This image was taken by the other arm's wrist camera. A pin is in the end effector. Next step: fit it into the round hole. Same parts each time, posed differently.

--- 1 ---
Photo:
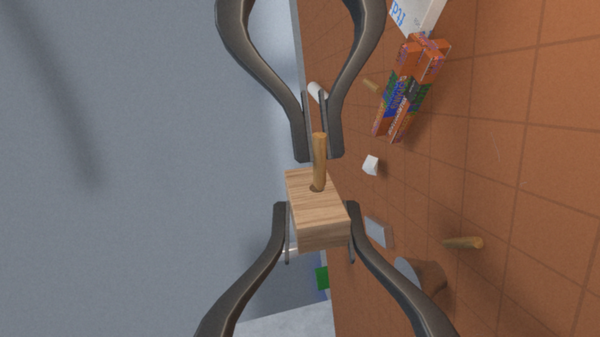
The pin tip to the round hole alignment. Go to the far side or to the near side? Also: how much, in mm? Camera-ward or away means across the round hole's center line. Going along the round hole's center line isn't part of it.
Far side, 1.7 mm
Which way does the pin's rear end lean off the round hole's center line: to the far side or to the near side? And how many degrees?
0.0 degrees
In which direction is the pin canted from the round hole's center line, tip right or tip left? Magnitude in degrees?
0.0 degrees
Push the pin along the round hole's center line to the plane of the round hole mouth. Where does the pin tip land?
(319, 189)
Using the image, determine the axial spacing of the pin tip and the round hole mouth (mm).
0.2 mm

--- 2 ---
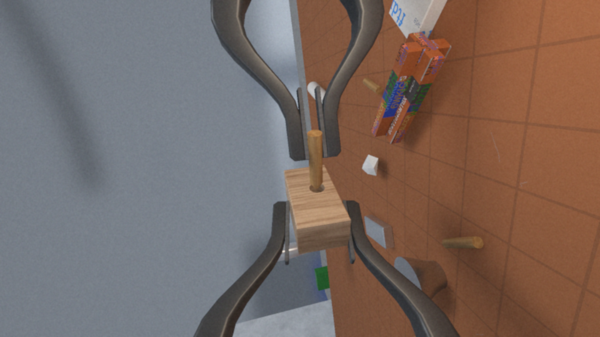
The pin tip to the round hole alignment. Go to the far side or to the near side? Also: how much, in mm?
Far side, 2.2 mm
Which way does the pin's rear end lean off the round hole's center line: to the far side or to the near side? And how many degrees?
Near side, 1.9 degrees
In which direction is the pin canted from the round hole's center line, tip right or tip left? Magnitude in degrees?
Right, 0.8 degrees
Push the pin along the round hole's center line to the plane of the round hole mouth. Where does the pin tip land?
(316, 190)
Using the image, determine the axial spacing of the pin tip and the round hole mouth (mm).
1.8 mm

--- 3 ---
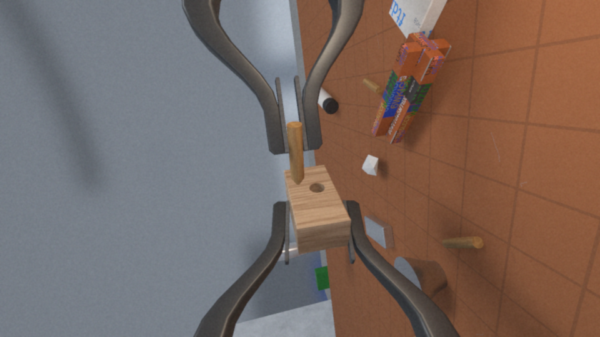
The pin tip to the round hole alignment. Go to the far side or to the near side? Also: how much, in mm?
Far side, 5.4 mm
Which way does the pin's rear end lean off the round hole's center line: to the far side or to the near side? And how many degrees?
0.0 degrees
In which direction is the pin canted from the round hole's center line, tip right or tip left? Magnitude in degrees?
0.0 degrees
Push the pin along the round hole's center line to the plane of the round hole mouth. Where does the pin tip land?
(298, 195)
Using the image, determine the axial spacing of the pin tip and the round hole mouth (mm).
6.9 mm

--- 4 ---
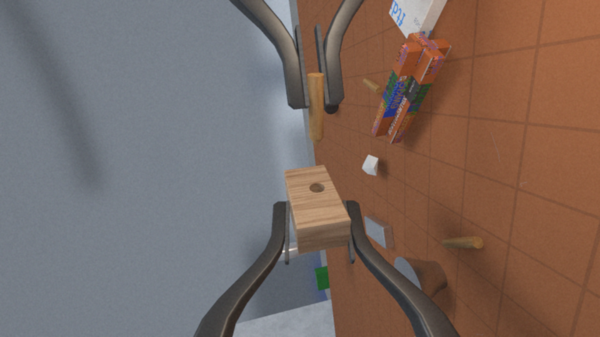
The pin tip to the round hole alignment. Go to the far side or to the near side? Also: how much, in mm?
0.0 mm
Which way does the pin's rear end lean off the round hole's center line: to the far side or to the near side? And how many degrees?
0.0 degrees
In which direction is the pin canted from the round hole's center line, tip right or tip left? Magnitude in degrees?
0.0 degrees
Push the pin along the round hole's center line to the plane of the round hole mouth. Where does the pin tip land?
(317, 187)
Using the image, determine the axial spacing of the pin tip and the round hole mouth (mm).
23.6 mm

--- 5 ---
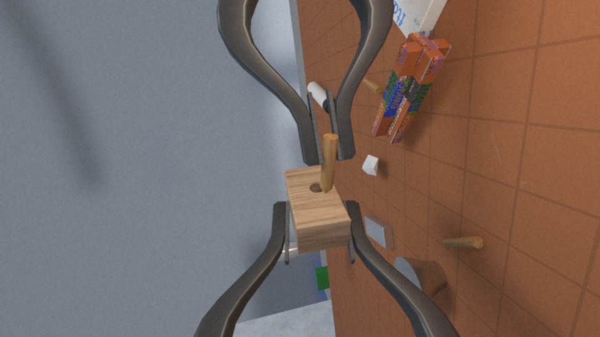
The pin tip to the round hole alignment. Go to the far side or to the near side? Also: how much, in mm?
Far side, 3.6 mm
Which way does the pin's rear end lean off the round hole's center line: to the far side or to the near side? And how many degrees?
Far side, 1.1 degrees
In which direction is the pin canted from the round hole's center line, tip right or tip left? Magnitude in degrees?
Left, 3.5 degrees
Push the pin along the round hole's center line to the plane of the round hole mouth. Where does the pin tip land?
(325, 192)
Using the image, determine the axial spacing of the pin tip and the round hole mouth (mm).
0.2 mm

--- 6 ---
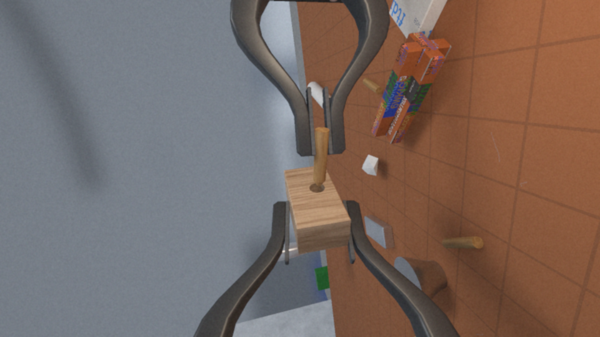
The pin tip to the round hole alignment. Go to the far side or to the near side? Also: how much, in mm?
Near side, 1.5 mm
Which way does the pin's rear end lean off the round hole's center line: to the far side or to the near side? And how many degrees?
Far side, 4.1 degrees
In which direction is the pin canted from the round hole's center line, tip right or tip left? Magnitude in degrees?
Left, 3.3 degrees
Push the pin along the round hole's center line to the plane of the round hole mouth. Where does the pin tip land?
(318, 185)
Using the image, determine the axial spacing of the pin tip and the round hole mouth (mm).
0.2 mm

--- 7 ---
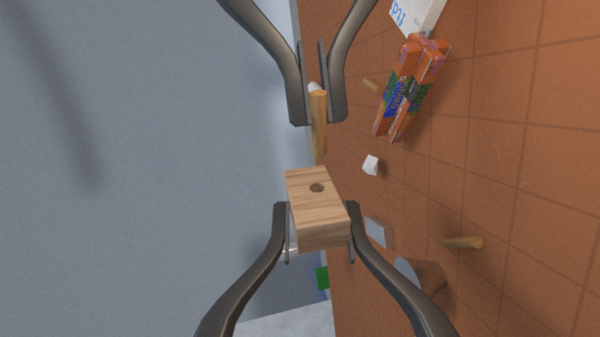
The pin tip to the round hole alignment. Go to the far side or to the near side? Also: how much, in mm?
Far side, 5.8 mm
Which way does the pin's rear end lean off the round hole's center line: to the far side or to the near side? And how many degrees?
Near side, 4.2 degrees
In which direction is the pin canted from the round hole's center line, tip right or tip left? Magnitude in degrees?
Right, 0.7 degrees
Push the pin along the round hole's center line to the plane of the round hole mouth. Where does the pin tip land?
(319, 195)
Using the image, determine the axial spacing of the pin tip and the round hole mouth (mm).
19.6 mm

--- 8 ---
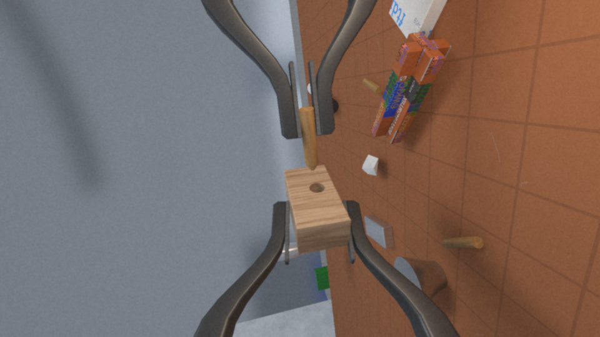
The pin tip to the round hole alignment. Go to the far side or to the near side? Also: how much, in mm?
Far side, 0.4 mm
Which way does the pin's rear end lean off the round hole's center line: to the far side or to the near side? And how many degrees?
Far side, 2.1 degrees
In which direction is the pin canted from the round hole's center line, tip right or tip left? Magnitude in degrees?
Right, 4.2 degrees
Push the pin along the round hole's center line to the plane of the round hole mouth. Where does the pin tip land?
(313, 188)
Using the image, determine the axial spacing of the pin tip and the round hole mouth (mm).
10.7 mm
